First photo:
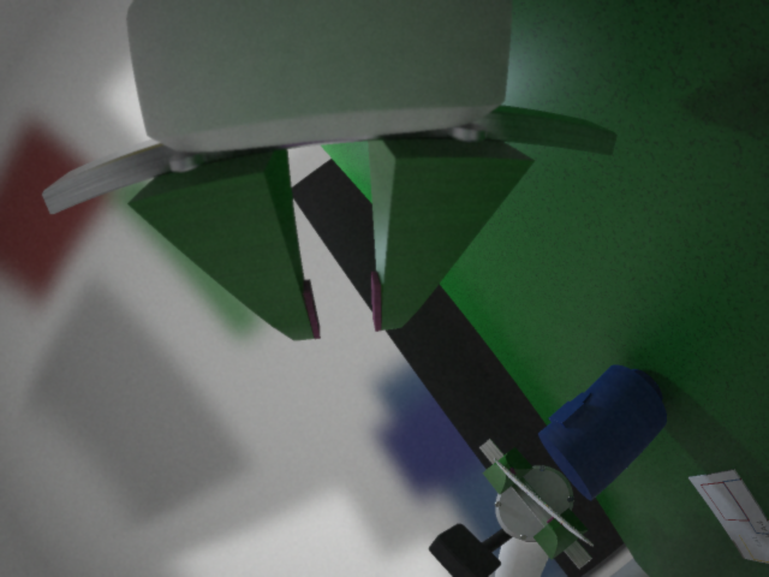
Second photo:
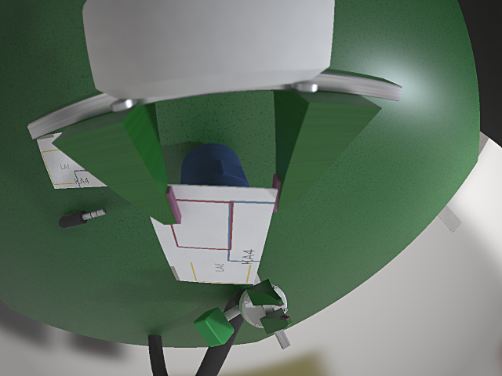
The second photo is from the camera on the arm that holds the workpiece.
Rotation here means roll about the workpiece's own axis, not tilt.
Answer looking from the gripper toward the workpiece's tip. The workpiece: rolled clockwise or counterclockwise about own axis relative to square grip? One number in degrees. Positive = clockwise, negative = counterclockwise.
7
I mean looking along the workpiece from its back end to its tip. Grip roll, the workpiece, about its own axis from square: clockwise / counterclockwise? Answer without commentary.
clockwise
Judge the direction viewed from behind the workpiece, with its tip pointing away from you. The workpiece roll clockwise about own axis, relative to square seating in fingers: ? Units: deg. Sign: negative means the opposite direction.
7
